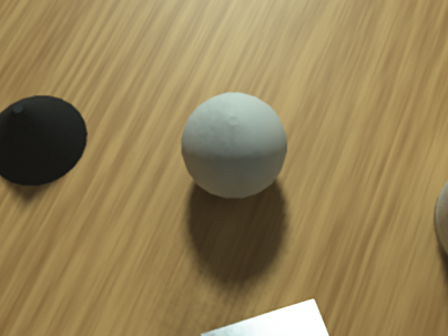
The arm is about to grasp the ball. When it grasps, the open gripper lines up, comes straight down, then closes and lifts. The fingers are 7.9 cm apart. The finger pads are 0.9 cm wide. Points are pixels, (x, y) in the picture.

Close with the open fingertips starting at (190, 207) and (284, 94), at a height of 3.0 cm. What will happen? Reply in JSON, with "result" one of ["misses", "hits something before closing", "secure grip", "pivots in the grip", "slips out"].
{"result": "secure grip"}
